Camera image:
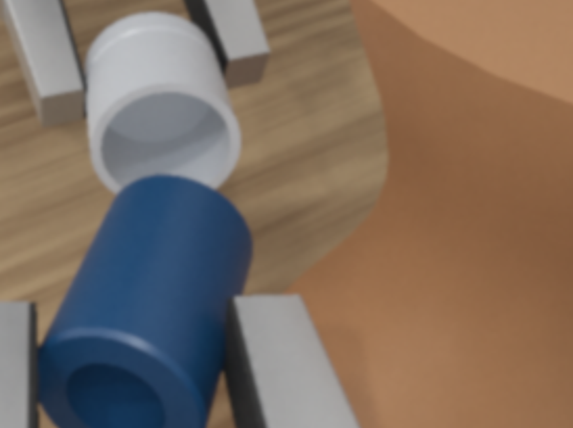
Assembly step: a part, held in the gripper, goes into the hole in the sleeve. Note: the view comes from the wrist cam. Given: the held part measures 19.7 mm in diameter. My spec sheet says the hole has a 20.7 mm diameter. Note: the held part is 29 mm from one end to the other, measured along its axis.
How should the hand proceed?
Swing the part's rear end 21° right and 5° to the far side, pivoting on its leading end. Shift the part 0.7 mm right and 5.0 mm to the far side. Then guide it straight in.

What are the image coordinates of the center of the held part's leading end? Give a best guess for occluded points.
[178, 237]

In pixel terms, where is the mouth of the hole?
[165, 147]

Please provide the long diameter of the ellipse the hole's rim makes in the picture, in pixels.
130

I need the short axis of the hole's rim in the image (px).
106

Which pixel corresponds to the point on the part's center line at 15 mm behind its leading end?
[148, 315]

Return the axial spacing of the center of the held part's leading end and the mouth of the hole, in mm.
27.0

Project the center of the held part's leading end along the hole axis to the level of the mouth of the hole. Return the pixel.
[156, 122]
